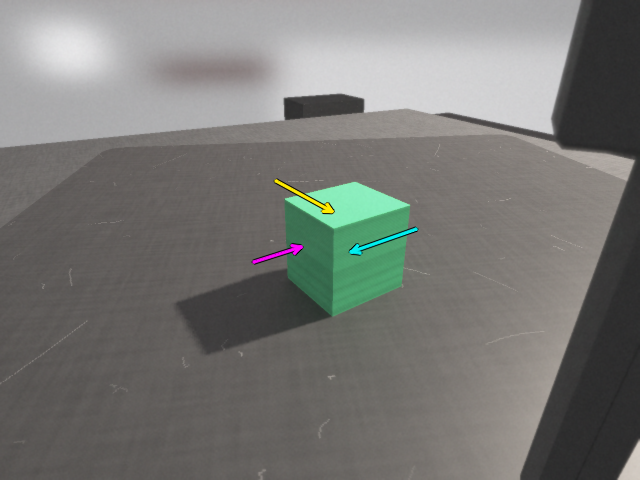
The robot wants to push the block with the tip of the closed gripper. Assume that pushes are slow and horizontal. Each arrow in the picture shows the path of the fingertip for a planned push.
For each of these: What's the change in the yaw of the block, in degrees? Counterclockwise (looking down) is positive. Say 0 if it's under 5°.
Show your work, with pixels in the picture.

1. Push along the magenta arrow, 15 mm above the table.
Center of mass: (344, 243)
Path: (253, 261) to (300, 247)
Looking along the push, its line passes 17 mm left of the center of mass.
Pushing on the left turns it clockwise.
Answer: -21
